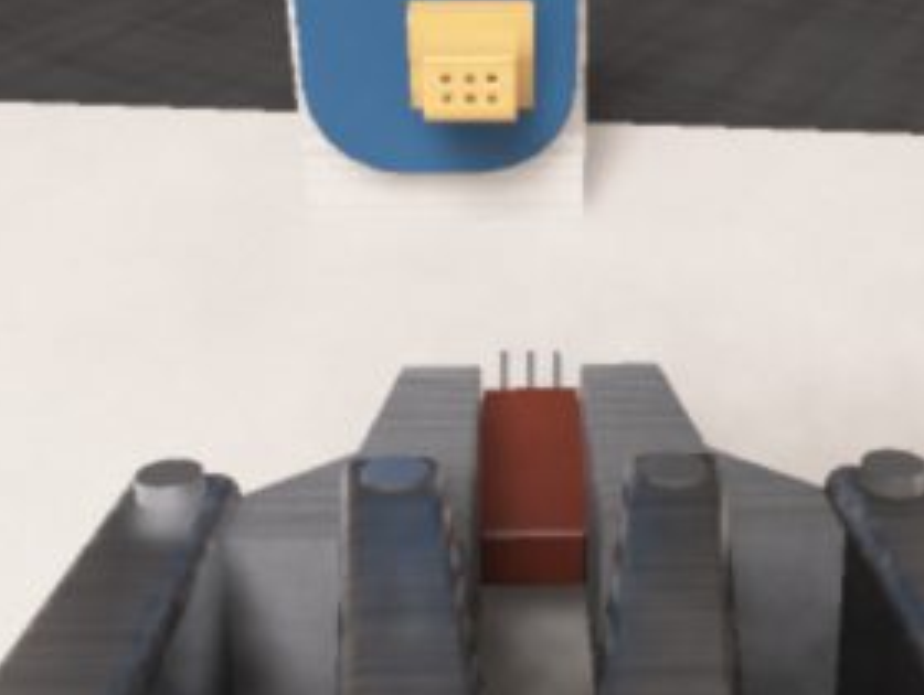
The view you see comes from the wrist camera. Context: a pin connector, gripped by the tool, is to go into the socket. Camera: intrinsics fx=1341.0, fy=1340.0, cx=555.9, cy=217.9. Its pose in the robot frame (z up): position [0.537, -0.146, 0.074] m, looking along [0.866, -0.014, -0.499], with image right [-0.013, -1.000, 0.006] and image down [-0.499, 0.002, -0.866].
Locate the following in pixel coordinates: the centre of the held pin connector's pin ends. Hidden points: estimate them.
(530, 364)
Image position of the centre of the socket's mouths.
(470, 90)
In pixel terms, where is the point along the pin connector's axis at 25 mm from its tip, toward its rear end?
(533, 552)
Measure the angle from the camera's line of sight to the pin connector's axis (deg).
38°
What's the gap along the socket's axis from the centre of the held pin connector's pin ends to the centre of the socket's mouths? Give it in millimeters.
33.8 mm
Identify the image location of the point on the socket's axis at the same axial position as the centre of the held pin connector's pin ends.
(461, 242)
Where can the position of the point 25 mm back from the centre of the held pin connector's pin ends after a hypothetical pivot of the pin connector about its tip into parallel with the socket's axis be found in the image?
(534, 547)
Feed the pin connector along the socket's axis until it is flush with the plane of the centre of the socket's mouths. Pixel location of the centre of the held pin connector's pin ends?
(525, 196)
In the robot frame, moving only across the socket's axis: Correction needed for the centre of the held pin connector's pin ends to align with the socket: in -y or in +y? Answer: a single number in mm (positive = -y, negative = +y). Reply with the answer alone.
-6.3
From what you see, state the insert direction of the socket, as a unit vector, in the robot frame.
[1.00, 0.02, 0.00]
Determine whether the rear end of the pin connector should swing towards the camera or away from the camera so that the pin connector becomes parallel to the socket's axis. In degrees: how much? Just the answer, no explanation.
Towards, 1°
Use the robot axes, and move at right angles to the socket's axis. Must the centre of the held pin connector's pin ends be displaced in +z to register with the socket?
Yes
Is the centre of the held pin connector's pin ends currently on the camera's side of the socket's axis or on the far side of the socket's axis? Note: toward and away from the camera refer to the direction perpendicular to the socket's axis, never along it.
Far side
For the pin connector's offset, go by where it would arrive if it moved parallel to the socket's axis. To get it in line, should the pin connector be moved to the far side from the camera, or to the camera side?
To the camera side, 13.8 mm.
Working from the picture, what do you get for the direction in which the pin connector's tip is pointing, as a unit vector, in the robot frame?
[1.00, 0.01, 0.02]
